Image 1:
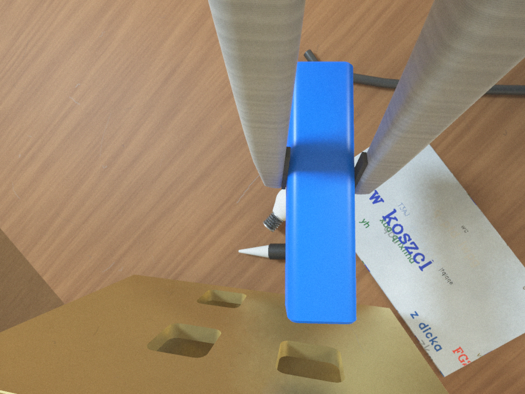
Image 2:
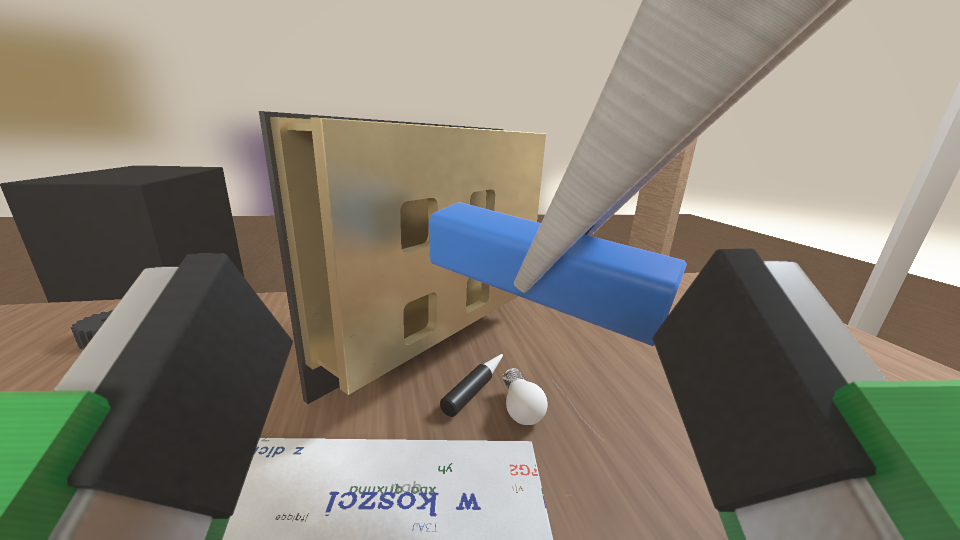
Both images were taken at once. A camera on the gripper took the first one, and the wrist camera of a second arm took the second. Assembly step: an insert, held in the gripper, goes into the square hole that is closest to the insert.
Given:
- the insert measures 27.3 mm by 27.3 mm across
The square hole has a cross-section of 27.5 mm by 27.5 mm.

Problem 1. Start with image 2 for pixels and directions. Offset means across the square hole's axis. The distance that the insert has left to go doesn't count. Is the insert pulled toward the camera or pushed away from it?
pulled
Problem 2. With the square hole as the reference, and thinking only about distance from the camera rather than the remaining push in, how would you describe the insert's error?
Closer to the camera than the target
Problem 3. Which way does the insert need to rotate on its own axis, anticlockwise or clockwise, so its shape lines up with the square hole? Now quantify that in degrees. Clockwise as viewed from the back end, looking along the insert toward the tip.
Clockwise, 8°
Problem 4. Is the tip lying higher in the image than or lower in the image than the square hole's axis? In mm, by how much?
Lower, 0.6 mm
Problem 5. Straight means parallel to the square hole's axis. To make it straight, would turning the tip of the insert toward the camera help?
No
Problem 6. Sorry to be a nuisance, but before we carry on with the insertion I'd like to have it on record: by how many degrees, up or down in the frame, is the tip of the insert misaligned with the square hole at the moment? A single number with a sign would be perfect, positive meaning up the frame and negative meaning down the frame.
+3°
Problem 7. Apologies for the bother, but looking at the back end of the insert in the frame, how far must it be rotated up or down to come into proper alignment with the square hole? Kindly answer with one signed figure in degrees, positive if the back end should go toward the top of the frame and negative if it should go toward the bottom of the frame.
+3°
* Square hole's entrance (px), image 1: (309, 359)
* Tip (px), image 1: (318, 313)
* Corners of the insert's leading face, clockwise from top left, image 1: (287, 305), (340, 306), (355, 324), (290, 322)
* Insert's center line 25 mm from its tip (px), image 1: (317, 254)
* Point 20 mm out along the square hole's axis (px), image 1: (313, 312)
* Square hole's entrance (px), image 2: (420, 225)
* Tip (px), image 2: (445, 232)
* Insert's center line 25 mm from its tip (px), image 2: (486, 245)
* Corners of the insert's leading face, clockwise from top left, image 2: (428, 216), (459, 202), (459, 246), (429, 263)
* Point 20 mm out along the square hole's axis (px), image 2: (447, 231)
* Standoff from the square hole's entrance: 19.9 mm
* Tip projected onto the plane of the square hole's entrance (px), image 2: (417, 225)
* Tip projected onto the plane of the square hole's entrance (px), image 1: (314, 360)
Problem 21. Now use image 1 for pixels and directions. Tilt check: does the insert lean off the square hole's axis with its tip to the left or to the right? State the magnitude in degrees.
Right, 5°
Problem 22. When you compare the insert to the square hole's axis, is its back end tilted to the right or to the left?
Left
